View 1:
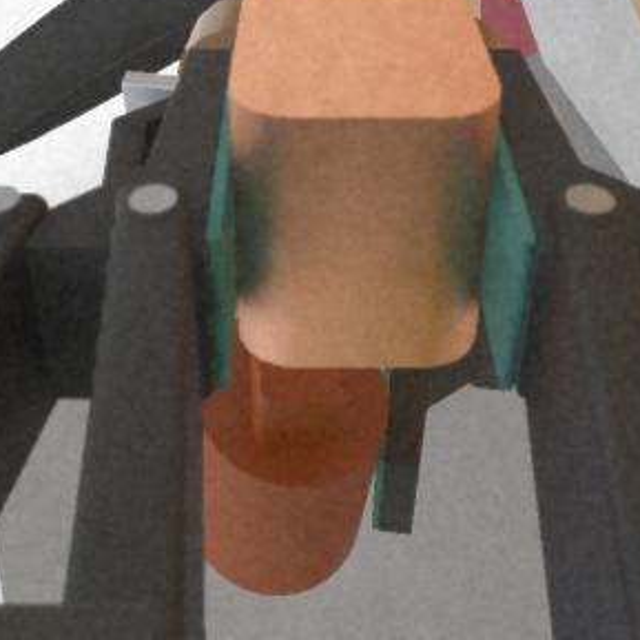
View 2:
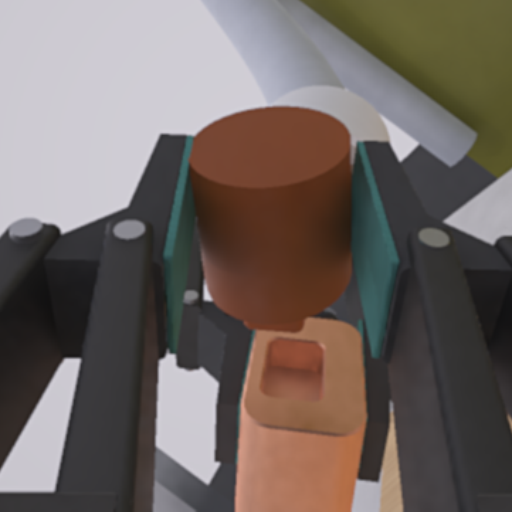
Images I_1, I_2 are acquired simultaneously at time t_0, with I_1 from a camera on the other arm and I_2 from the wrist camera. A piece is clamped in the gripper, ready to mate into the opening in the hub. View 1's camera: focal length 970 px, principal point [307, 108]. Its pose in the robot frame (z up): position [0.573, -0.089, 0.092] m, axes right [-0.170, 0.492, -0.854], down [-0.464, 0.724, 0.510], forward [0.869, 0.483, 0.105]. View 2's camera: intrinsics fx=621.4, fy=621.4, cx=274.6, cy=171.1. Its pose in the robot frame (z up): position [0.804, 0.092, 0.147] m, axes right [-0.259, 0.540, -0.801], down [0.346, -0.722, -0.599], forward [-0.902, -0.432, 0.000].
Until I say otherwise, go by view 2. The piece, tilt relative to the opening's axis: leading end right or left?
Right

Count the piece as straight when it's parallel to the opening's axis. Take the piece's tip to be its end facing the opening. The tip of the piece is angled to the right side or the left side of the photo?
It is angled to the right side.

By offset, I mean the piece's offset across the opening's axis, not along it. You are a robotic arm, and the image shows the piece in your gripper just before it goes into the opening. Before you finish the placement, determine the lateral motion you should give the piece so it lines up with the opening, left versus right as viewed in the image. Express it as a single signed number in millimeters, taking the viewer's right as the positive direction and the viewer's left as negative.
+4.6 mm

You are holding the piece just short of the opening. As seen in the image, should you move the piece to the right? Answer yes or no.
Yes

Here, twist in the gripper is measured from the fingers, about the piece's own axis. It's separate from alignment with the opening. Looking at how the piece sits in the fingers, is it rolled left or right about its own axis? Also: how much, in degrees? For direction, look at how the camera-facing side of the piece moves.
12° left

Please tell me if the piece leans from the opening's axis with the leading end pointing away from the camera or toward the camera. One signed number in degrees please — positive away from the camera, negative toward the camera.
7

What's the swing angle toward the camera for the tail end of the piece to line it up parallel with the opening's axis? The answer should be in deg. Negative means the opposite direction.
-7

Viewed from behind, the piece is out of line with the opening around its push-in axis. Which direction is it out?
Clockwise

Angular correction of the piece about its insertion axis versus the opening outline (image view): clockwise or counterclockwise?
counterclockwise

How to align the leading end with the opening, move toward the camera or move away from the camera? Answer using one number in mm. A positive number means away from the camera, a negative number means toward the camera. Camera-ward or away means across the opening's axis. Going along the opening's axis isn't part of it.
7.9

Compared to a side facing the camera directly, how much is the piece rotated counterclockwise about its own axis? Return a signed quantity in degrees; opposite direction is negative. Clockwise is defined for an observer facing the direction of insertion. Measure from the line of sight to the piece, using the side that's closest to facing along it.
-13
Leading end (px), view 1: [298, 350]
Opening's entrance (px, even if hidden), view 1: [329, 255]
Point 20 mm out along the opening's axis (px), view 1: [328, 365]
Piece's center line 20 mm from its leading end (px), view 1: [285, 429]
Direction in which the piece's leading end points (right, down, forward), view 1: [0.12, -0.81, -0.58]
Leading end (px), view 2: [280, 301]
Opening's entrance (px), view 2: [294, 367]
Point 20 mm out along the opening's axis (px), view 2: [300, 299]
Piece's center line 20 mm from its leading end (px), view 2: [275, 227]
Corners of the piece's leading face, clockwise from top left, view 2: [262, 272], [313, 275], [302, 333], [244, 328]
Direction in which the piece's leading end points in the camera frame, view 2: [0.06, 0.87, 0.48]
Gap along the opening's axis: 24.4 mm
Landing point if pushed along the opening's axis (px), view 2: [273, 386]
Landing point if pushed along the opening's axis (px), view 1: [297, 221]
